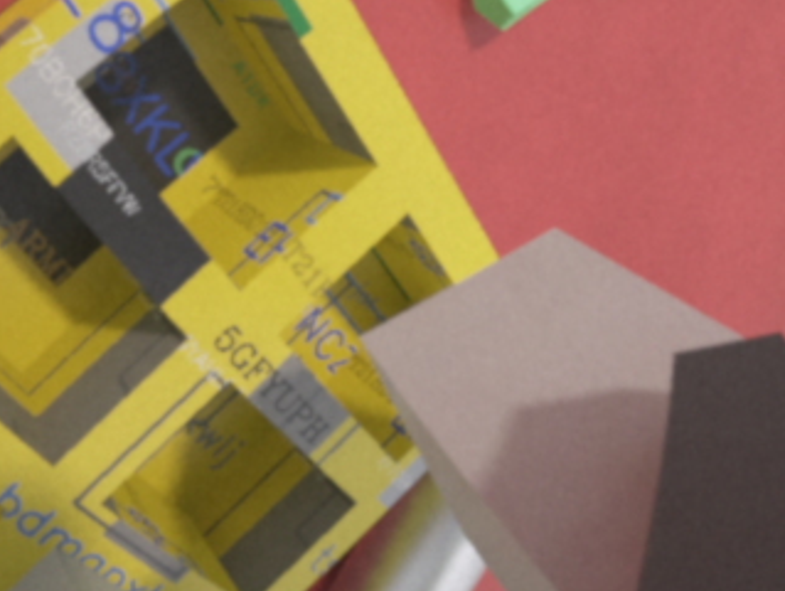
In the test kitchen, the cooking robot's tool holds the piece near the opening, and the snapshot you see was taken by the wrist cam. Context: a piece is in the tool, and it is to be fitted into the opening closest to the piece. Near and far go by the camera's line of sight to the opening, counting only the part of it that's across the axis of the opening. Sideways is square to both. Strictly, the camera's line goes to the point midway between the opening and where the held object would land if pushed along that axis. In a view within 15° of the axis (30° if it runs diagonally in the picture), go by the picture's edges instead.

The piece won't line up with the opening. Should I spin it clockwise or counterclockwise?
Spin it 11° counterclockwise.
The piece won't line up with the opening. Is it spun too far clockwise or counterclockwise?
It's spun 11° too far clockwise.
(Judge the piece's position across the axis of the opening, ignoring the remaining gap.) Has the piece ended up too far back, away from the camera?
No
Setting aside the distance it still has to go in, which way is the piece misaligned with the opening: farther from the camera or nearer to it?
Nearer
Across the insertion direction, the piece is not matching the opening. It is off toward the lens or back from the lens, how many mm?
Toward the lens, 9 mm.
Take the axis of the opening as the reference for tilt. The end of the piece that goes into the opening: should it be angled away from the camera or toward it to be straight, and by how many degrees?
Toward the camera, 10°
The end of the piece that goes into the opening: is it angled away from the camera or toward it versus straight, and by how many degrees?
Away from the camera, 10°
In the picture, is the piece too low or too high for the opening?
It's too high in the picture.
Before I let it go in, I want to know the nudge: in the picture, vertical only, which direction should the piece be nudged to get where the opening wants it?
Down
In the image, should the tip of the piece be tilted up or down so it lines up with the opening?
down
